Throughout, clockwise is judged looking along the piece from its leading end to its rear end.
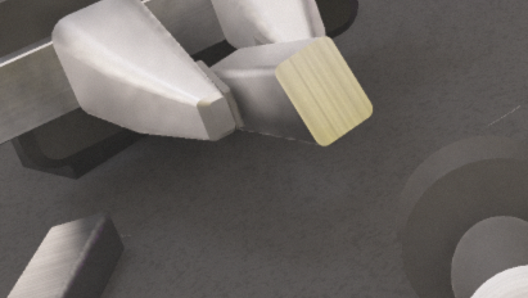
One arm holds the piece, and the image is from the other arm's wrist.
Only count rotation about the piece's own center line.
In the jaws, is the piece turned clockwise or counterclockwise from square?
Counterclockwise

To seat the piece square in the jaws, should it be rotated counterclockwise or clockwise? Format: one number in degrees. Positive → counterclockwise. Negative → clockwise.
-8
